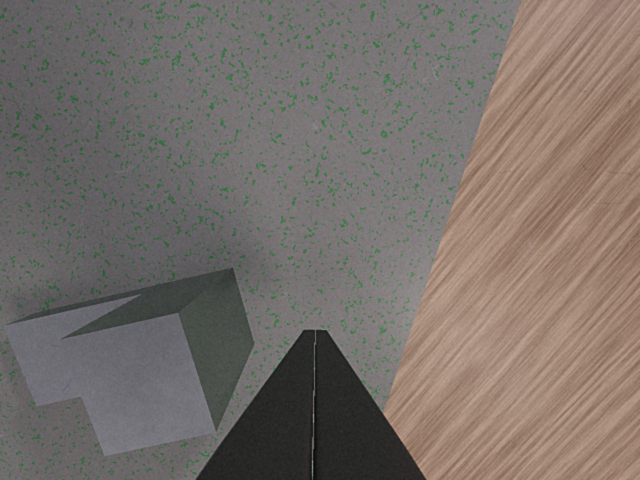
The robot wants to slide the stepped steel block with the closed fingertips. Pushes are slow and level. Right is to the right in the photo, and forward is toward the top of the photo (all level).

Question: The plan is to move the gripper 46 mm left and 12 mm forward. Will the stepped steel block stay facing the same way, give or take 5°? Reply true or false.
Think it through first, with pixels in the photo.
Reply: The push goes from (314, 347) to (186, 315).
In the photo, it goes mostly left.
The center of mass is at (153, 342). Projected to the push's height, it's at (132, 360).
The push's line passes above the center of mass.
Pushing left, above the center of mass, turns it counterclockwise.
Answer: false

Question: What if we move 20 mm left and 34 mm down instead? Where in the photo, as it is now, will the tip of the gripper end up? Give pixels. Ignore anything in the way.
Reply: (274, 311)

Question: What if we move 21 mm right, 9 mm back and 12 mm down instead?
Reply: (365, 351)

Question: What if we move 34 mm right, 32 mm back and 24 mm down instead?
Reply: (387, 384)

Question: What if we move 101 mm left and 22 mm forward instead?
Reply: (31, 289)

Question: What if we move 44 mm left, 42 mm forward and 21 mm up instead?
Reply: (153, 244)

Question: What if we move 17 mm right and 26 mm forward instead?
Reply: (363, 279)

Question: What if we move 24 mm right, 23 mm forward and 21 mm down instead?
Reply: (371, 270)
